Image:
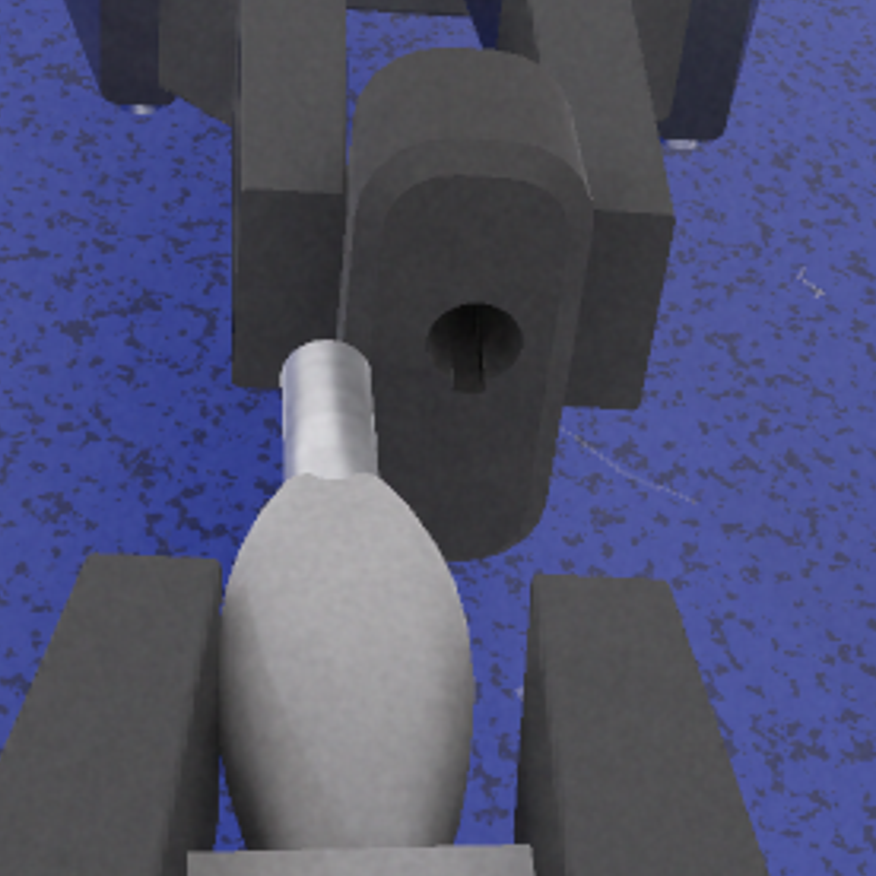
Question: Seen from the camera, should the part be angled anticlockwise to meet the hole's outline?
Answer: No
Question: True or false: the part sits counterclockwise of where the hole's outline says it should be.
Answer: True.
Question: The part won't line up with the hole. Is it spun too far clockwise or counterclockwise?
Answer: It's spun 3.5° too far counterclockwise.
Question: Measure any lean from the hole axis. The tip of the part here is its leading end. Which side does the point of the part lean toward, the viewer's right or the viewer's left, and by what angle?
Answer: The viewer's left, 1.7°
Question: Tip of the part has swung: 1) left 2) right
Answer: 1
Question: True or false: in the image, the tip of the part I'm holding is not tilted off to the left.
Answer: False
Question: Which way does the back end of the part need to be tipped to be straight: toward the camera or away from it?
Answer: The back end needs to be tipped toward the camera.
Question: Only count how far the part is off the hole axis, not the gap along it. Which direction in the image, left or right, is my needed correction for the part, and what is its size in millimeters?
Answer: Right, 10.7 mm
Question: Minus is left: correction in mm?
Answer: 10.7 mm
